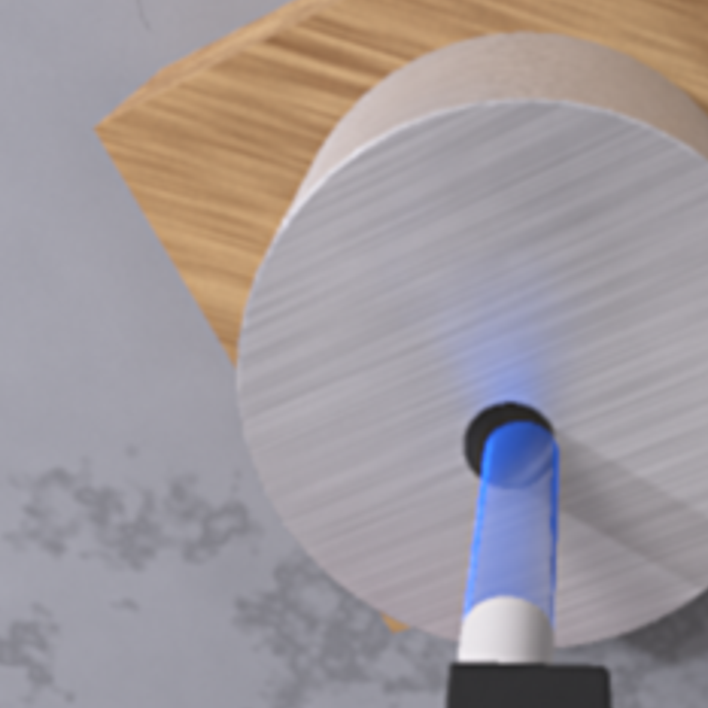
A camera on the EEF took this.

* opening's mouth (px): [510, 446]
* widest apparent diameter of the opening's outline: 95 px
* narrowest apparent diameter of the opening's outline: 87 px
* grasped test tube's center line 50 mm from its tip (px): [506, 652]
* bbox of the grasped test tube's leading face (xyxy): [489, 422, 555, 483]
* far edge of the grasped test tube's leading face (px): [521, 483]
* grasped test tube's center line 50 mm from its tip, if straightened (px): [520, 643]
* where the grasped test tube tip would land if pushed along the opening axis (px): [522, 450]
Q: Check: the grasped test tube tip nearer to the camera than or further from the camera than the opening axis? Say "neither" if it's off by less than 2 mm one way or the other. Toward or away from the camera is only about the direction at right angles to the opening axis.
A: neither
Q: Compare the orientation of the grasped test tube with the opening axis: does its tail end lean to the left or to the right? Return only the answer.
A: left
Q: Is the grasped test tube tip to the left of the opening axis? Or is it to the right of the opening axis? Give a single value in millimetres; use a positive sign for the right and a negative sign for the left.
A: 1.9
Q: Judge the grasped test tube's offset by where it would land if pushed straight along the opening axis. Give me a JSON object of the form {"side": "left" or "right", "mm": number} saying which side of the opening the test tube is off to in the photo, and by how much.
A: {"side": "right", "mm": 1.9}
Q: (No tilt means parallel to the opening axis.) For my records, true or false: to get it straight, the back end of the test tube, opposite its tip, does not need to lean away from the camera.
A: True
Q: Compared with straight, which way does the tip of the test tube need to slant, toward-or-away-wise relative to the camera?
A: Away from the camera
